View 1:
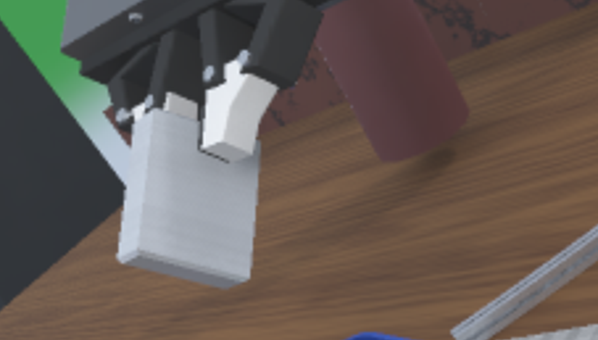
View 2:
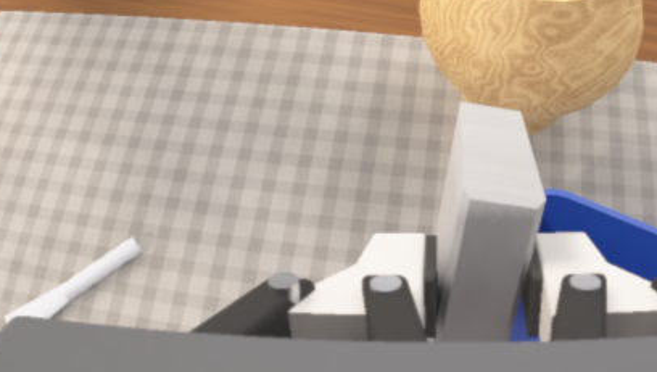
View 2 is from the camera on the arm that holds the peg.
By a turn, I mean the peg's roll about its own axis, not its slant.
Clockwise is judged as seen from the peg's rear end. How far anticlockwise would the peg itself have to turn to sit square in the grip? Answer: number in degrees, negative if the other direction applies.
9.8
